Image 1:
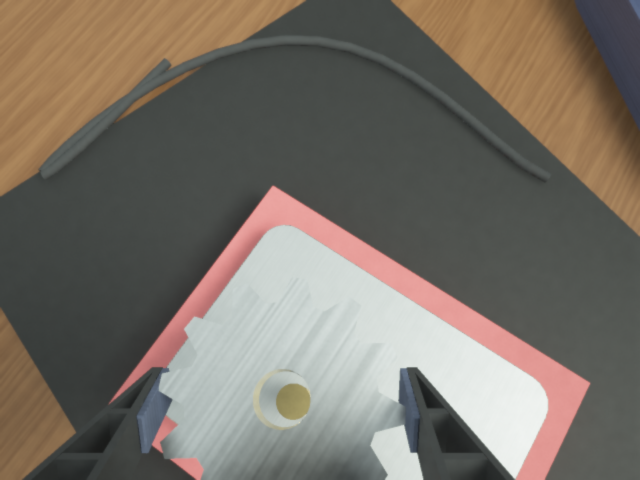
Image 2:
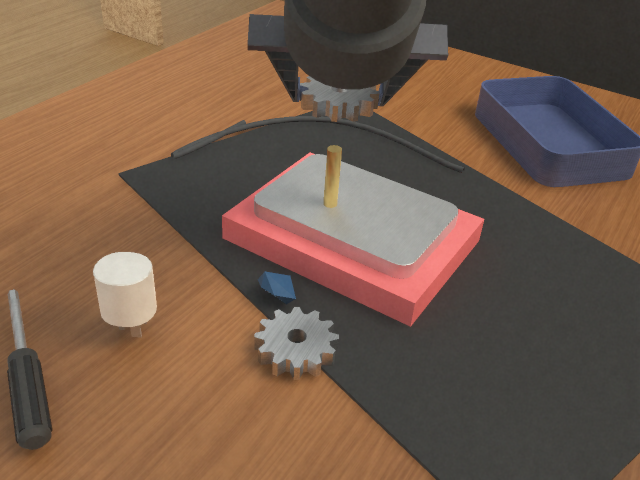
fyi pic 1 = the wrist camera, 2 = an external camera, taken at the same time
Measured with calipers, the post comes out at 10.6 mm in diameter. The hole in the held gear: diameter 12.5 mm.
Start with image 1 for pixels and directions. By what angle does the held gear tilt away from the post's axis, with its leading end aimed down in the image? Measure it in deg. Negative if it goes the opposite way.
0
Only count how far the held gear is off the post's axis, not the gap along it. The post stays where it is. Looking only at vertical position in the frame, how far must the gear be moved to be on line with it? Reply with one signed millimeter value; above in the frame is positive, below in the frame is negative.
-0.8 mm
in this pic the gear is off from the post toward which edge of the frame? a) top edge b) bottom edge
a
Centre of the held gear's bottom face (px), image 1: [285, 398]
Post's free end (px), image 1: [293, 401]
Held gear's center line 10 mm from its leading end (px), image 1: [282, 398]
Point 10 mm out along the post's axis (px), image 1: [291, 401]
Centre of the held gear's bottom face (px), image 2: [338, 103]
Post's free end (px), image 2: [334, 148]
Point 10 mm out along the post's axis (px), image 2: [335, 136]
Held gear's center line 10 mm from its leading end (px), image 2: [339, 89]
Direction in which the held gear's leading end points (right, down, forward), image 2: [-0.06, 0.79, 0.60]
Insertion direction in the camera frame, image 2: [-0.06, 0.79, 0.60]
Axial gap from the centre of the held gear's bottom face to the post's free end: 35.0 mm
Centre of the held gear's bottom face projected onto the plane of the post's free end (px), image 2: [334, 148]
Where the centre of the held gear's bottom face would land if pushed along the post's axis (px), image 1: [293, 398]
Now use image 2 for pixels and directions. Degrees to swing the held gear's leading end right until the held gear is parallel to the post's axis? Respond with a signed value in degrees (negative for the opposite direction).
0
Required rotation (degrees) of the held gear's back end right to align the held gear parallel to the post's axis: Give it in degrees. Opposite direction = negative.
0
